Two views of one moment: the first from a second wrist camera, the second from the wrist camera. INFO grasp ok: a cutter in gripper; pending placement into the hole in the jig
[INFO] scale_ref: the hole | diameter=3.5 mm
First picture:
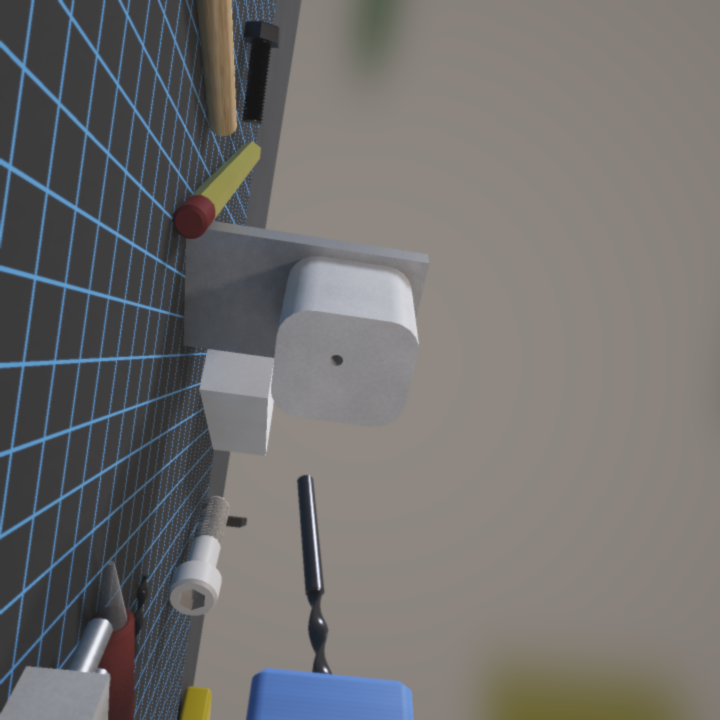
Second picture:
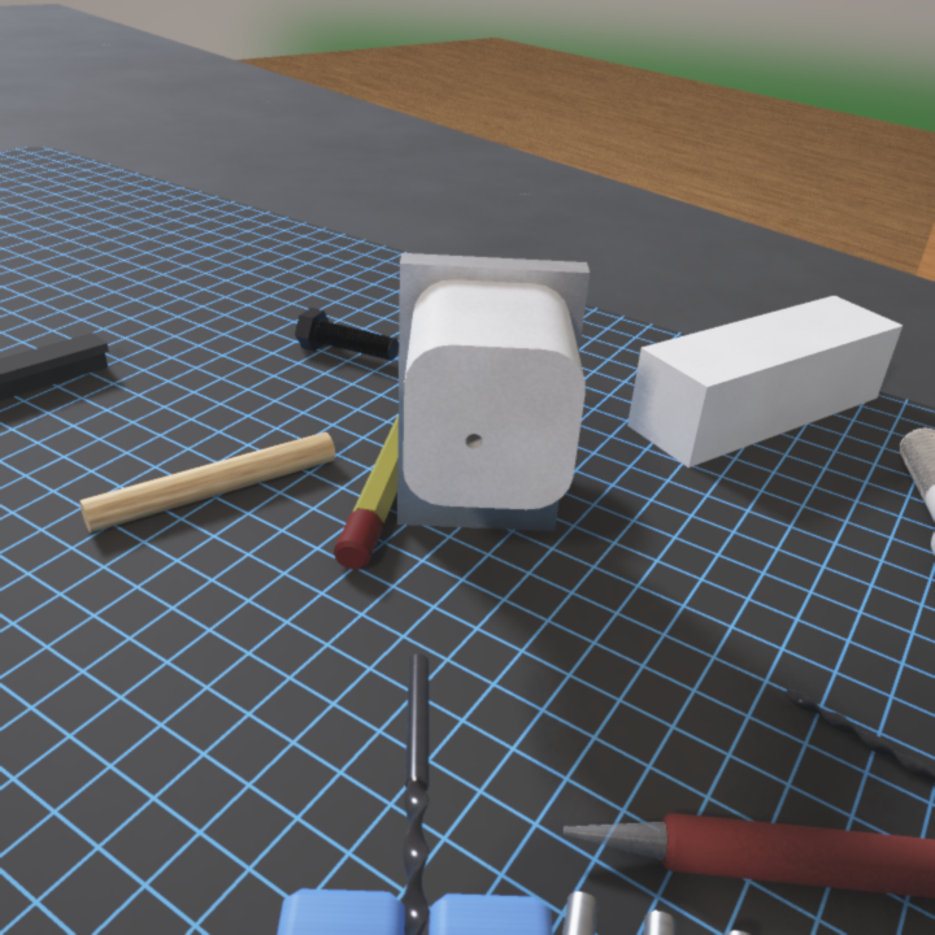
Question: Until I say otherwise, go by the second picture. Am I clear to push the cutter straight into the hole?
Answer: Not yet. Tilt the cutter's tail end 2° left and 8° away from the camera, pivoting on its leading end. Move the cutter 8.4 mm right and 5.4 mm toward the camera. Then guide it straight in.
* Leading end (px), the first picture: (305, 479)
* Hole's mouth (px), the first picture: (336, 360)
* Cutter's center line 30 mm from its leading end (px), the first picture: (317, 623)
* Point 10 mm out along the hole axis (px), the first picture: (335, 382)
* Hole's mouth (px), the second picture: (474, 441)
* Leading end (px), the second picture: (418, 660)
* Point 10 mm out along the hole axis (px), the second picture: (474, 469)
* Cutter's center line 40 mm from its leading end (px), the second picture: (415, 892)
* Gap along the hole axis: 53.8 mm
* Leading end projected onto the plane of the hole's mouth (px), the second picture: (431, 462)
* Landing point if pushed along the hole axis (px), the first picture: (319, 330)
